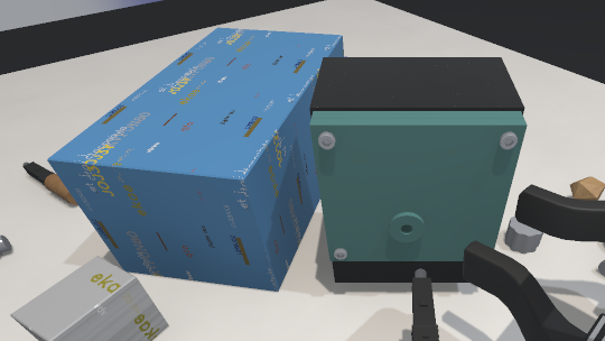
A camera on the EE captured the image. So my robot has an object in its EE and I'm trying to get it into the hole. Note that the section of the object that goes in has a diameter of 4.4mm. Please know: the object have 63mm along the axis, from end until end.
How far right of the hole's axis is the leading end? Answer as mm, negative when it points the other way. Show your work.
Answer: Leading end at [420, 272], hole at [406, 229]
Gap along the axis ≈ 23.3 mm
Pushed straight in, it lands at [417, 233]
Its miss has a component of 10.8 px right
Scale that way ≈ 2.33 px/mm
Offset = 10.8 / 2.33 = 4.6 mm
Answer: 4.6

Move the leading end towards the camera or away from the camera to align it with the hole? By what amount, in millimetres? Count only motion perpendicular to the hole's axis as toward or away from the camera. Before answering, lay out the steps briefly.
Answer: Leading end at [420, 272], hole at [406, 229]
Gap along the axis ≈ 23.3 mm
Pushed straight in, it lands at [417, 233]
Its miss has a component of 4.2 px away from the camera
Scale that way ≈ 1.76 px/mm
Offset = 4.2 / 1.76 = 2.4 mm
Answer: towards, 2.4 mm

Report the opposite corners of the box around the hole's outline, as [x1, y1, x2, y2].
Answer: [400, 225, 412, 233]

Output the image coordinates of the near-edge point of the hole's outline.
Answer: [406, 225]

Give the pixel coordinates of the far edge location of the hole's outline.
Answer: [407, 233]

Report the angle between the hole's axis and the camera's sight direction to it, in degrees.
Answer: 41°

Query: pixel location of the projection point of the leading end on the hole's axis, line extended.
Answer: [408, 268]
